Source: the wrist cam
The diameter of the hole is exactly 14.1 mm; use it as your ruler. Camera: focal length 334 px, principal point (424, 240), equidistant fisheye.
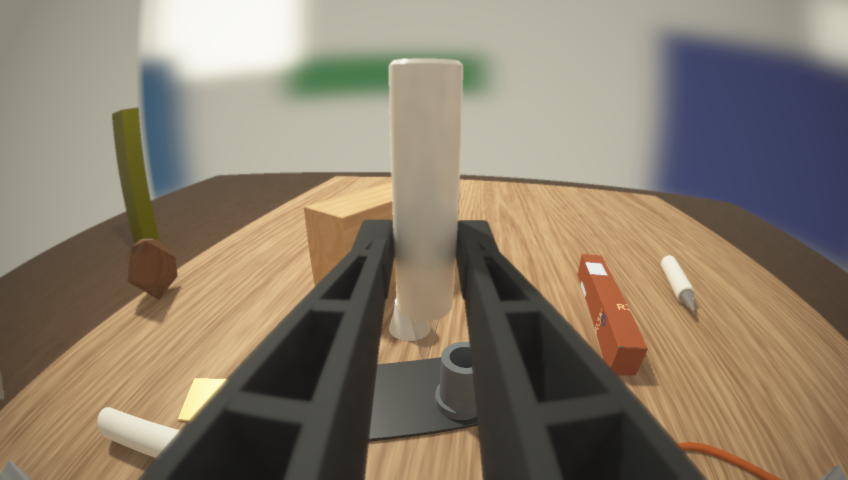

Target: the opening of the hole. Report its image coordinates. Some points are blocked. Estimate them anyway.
(465, 357)
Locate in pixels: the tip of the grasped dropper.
(424, 358)
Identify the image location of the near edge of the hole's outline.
(465, 367)
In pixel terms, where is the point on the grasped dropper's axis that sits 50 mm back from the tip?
(425, 227)
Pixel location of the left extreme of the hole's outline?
(449, 356)
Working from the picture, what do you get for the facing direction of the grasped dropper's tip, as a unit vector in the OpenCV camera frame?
[0.00, 0.89, 0.46]
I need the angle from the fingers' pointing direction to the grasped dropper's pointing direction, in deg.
90°
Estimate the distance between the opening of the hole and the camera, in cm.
15.0 cm
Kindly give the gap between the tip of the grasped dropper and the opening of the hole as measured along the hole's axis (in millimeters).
20.0 mm
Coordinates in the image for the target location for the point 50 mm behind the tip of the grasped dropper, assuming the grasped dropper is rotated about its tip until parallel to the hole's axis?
(425, 221)
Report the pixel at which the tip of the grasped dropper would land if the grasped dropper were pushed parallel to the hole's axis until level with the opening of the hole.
(424, 395)
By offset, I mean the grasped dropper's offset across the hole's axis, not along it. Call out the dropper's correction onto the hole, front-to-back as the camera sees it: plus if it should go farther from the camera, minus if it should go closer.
+23.9 mm
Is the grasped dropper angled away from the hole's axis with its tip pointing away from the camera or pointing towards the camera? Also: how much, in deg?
Away, 5°
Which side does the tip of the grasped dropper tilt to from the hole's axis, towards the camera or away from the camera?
Away
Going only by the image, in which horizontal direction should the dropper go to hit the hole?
Rightward
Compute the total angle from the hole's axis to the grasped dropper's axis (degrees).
5°
